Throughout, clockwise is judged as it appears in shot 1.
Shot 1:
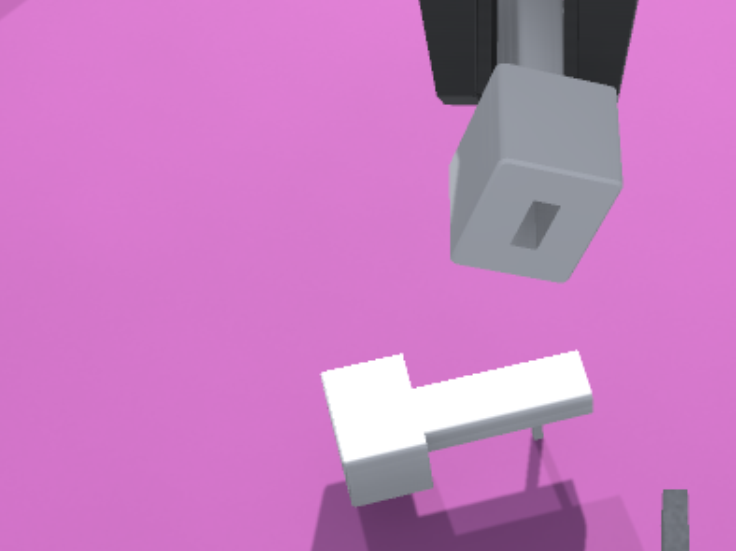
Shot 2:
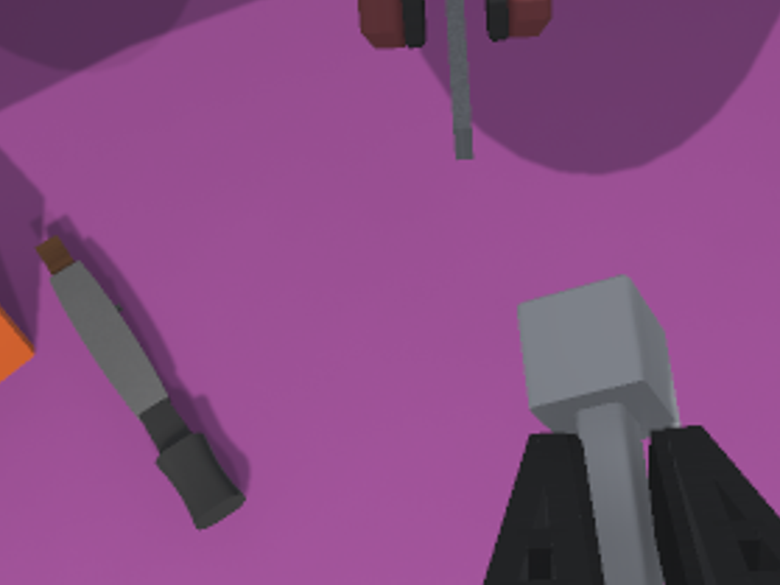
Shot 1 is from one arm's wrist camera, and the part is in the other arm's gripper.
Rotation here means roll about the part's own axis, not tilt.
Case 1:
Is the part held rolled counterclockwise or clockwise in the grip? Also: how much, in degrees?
Clockwise, 20.2°
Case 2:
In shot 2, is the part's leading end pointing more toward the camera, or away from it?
Away
